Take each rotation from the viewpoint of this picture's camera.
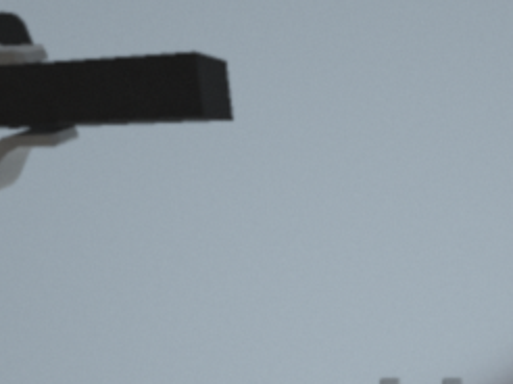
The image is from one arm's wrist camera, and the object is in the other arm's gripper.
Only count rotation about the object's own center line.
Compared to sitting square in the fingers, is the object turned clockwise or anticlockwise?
Clockwise
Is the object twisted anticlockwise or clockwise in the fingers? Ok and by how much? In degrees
Clockwise, 16°
